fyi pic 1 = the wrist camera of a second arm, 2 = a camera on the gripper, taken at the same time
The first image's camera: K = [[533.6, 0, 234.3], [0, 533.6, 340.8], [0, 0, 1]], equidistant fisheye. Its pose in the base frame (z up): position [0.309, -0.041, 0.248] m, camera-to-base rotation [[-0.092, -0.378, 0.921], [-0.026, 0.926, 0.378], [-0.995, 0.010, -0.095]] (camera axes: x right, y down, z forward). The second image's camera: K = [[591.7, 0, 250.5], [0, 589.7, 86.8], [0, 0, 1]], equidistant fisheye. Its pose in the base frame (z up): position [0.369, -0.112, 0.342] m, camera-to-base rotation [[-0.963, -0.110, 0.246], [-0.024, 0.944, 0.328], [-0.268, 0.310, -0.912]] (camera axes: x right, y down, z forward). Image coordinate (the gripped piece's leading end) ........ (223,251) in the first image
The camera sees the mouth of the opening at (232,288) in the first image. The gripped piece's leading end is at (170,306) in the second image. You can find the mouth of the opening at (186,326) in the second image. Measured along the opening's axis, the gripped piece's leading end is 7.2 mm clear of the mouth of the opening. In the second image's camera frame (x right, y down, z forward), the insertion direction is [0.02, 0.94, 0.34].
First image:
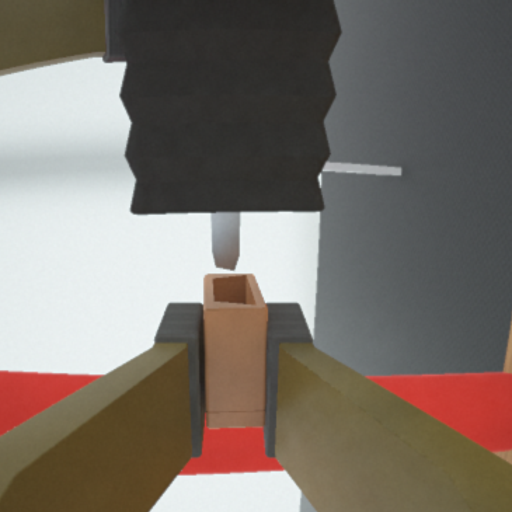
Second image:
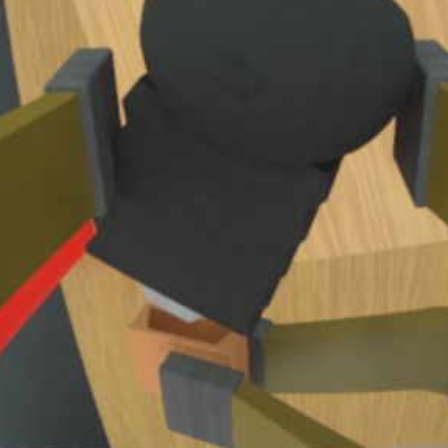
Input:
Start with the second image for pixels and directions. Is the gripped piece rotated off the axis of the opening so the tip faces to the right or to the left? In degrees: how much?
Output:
19 degrees left

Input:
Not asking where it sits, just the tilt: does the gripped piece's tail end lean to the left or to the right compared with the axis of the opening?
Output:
right

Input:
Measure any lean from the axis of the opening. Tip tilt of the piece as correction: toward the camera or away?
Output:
As correction, the tip should be tilted 11° toward the camera.

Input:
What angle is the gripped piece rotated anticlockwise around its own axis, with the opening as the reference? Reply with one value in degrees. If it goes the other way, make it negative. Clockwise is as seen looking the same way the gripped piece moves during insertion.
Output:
0

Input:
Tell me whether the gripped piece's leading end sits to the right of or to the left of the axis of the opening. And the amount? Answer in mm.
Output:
3.4 mm left

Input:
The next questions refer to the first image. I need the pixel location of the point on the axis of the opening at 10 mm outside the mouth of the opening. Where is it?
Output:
(231,239)

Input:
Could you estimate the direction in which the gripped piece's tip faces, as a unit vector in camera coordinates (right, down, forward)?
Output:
[-0.01, 0.75, 0.67]

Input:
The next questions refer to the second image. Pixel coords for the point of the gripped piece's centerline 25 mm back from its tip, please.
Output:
(199,235)

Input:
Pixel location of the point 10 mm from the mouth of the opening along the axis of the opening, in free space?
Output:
(183,296)

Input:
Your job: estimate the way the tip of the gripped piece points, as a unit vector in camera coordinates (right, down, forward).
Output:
[-0.33, 0.84, 0.43]

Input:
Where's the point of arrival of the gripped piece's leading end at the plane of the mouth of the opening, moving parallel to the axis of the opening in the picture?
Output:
(173,327)

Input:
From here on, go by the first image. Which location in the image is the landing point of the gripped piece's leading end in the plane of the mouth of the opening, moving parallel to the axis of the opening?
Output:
(223,285)

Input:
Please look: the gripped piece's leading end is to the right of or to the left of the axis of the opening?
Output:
left

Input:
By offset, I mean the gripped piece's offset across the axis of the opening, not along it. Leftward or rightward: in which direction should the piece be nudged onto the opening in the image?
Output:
Rightward
